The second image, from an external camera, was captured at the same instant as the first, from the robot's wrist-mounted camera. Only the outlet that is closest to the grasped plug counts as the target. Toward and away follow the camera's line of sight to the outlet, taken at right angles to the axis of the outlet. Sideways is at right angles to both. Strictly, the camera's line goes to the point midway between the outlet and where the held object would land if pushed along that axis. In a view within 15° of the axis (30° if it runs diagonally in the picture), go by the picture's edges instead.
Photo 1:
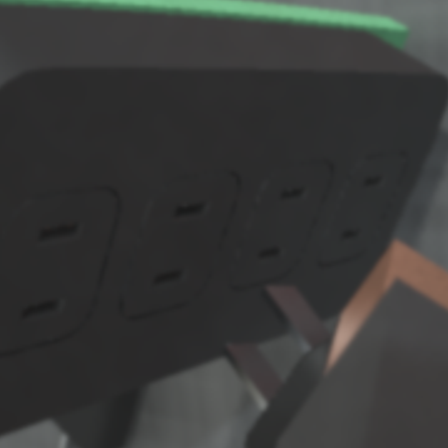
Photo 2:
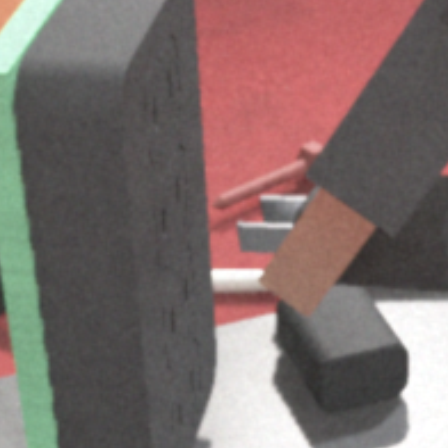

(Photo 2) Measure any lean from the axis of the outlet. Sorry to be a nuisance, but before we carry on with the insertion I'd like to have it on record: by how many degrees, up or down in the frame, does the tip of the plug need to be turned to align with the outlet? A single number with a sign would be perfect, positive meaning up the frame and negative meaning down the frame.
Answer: +2°

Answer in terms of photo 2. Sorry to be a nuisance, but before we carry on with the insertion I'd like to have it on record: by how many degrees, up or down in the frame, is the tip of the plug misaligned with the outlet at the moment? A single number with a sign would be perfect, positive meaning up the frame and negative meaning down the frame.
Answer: -2°

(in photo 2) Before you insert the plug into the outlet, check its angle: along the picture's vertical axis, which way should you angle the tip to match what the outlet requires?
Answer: Up

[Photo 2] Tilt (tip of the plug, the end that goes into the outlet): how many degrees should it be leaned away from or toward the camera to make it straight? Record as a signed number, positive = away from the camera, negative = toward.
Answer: -14°

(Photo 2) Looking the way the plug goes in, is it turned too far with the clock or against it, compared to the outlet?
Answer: With it

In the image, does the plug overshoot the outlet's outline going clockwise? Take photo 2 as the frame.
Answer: Yes.

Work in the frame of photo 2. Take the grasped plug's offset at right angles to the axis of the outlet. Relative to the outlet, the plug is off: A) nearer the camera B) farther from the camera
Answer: A

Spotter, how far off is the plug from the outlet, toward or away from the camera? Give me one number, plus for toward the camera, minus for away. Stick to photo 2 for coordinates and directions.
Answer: +1 mm

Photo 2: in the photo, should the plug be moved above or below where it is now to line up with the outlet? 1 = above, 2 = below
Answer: 1

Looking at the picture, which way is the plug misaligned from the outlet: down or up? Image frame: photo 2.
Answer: Down
